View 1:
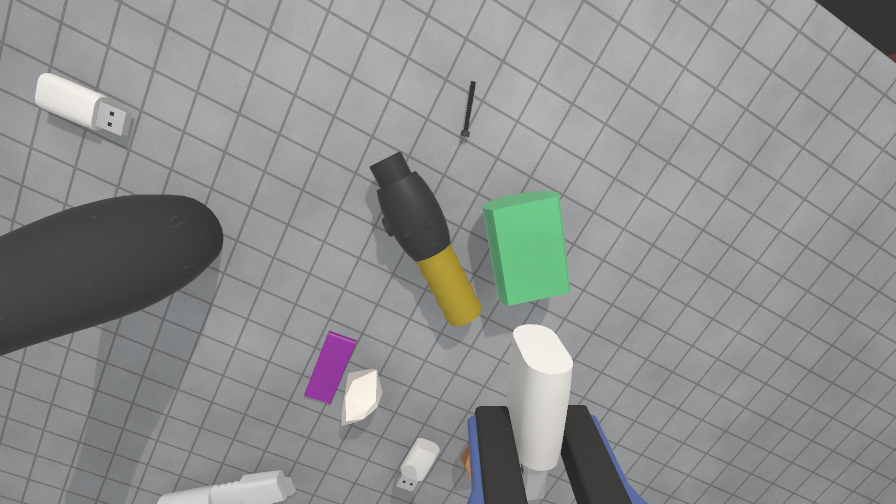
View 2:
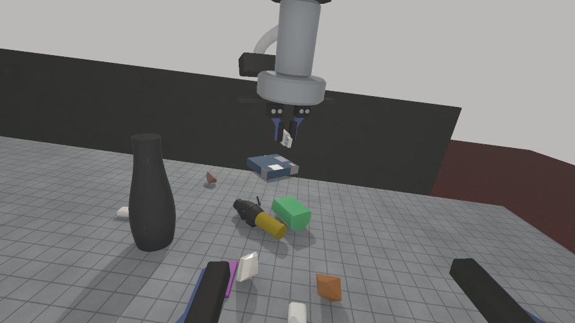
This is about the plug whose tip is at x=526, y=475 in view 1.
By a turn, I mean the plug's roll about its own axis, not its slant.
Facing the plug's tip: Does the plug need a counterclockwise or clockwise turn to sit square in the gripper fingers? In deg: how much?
counterclockwise, 6 degrees
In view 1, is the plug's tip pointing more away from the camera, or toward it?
away
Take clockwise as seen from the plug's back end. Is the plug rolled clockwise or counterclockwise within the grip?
counterclockwise
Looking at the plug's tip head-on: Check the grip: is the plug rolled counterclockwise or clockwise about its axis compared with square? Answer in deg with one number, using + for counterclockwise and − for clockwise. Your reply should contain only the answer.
-6
